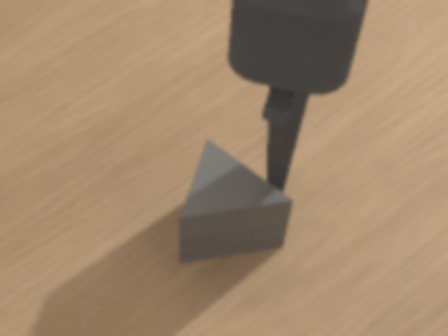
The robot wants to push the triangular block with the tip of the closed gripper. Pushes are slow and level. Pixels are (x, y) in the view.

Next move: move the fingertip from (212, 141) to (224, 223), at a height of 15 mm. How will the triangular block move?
It slides, and turns counterclockwise by about 30° (seen from above).
